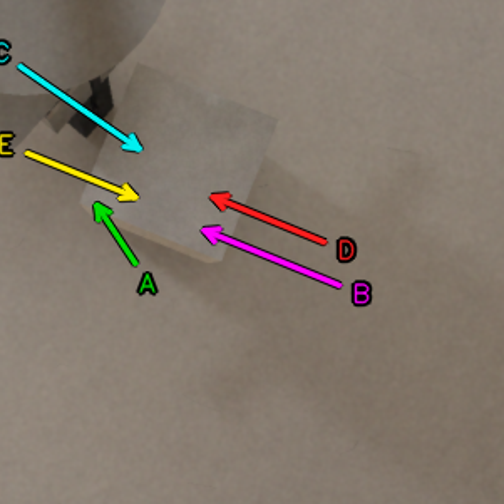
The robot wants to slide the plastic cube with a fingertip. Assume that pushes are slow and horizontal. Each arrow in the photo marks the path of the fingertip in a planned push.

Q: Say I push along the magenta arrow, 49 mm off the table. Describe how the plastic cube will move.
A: It slides, and turns clockwise by about 20° (seen from above).
